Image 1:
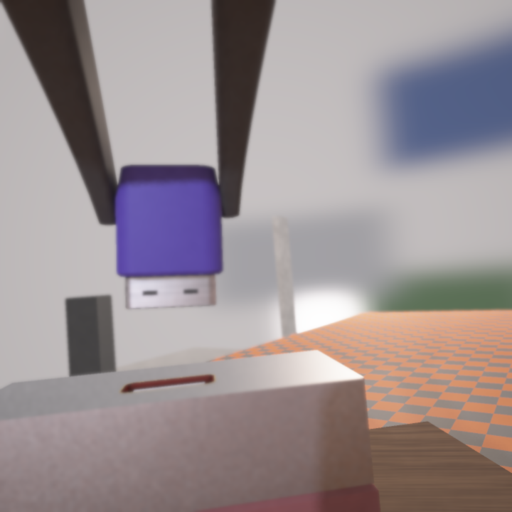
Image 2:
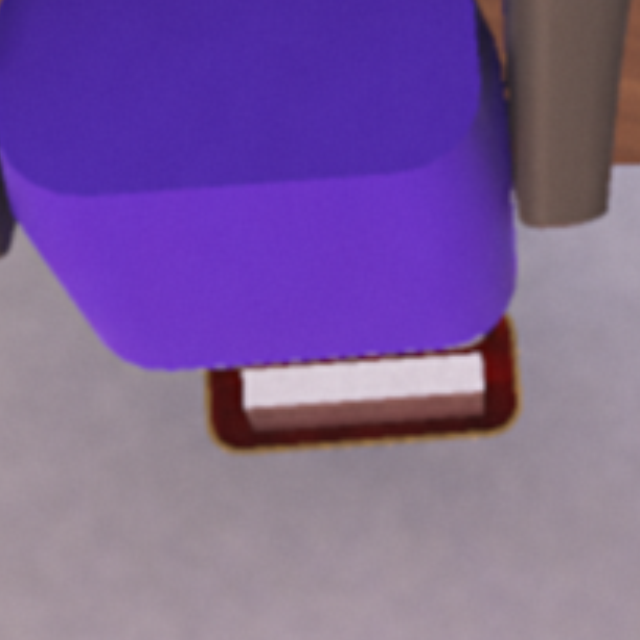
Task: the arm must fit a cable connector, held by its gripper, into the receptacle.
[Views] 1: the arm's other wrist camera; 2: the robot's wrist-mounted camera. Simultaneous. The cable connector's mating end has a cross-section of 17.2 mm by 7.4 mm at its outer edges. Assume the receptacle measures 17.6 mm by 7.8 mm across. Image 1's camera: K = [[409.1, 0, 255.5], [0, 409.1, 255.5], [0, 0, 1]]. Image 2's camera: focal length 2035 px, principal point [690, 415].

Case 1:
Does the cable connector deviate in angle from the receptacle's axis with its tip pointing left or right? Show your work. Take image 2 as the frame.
Tip at [317, 292]
20 mm back along its center line: [262, 134]
If it were straight, that would be at [286, 133]
The difference has a component of 23.3 px left
At about 24.4 px/mm, that's 23.3 / 24.4 = 1.0 mm
Its back end leans asin(1.0 / 20) = 3° that way, so its tip points right
=> right
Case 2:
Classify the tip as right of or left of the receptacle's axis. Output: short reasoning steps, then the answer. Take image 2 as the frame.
Tip at [317, 292], receptacle at [363, 376]
Gap along the axis ≈ 14.9 mm
Pushed straight in, it lands at [335, 377]
Its miss has a component of 28.1 px left
Scale that way ≈ 17.44 px/mm
Offset = 28.1 / 17.44 = 1.6 mm
=> left
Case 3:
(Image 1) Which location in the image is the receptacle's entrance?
[169, 383]
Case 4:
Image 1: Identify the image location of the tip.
[172, 306]
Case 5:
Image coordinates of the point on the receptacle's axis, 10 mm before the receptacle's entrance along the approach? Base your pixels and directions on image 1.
[165, 331]
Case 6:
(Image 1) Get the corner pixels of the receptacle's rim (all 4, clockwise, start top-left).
[126, 383], [213, 373], [214, 383], [118, 393]
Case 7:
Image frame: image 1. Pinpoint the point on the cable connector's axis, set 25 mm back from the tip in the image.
[169, 181]
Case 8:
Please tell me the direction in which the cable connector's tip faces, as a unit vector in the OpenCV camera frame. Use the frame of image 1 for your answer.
[0.03, 1.00, -0.06]
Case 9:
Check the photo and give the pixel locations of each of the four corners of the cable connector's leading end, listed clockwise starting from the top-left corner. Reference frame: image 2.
[144, 238], [480, 212], [492, 347], [149, 375]
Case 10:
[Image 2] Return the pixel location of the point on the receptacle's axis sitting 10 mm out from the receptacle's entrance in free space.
[354, 322]
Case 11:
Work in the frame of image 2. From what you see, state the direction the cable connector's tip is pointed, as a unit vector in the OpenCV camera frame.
[-0.06, 0.27, 0.96]
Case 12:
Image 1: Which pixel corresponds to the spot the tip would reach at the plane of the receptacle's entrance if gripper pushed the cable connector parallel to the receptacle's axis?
[177, 382]
